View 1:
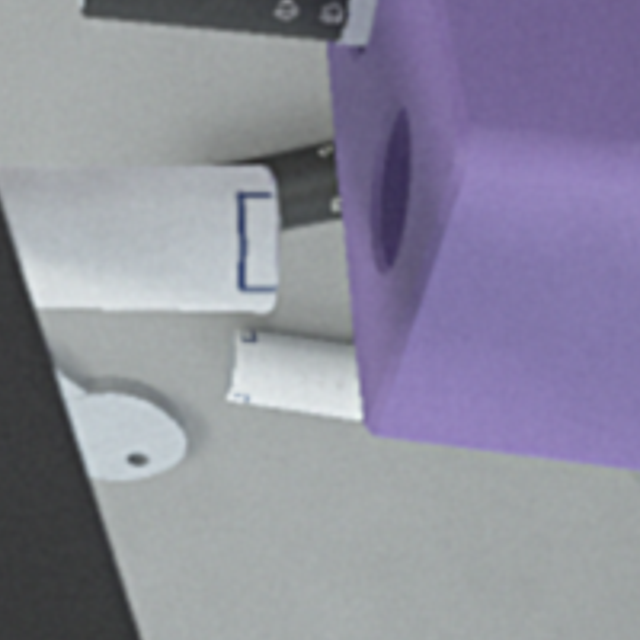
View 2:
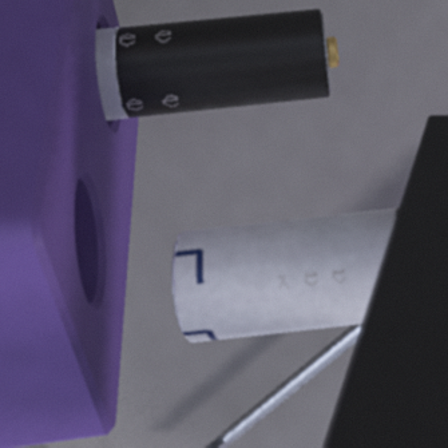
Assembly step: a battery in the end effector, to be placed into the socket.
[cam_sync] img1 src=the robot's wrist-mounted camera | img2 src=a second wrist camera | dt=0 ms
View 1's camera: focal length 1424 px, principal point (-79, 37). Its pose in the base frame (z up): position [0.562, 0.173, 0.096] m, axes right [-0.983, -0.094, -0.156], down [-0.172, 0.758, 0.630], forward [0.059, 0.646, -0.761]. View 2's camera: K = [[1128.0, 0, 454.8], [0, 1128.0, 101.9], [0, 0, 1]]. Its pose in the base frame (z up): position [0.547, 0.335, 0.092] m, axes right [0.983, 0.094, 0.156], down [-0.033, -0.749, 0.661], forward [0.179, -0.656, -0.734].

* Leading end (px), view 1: (271, 238)
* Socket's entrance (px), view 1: (389, 186)
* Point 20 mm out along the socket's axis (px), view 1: (127, 157)
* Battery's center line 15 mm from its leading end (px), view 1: (65, 235)
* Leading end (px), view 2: (184, 286)
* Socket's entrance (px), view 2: (90, 240)
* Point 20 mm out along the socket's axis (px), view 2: (295, 216)
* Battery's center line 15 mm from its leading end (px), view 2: (342, 269)
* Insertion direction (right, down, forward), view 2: [-0.99, 0.10, -0.12]
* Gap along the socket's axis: 9.2 mm
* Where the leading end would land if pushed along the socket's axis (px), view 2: (85, 298)
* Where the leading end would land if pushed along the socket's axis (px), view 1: (399, 253)

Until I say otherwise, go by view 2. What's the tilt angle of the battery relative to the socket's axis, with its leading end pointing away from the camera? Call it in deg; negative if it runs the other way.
5.7

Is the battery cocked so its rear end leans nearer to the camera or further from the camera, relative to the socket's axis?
Nearer

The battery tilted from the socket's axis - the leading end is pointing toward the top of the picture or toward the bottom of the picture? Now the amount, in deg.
Up, 0.6°

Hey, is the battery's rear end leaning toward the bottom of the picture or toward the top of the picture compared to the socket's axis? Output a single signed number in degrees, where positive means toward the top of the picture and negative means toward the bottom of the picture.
-0.6

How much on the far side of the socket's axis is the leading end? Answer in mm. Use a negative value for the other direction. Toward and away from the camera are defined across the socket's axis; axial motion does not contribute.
-4.5

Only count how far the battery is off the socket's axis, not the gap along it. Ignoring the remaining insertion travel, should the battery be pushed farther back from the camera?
Yes.
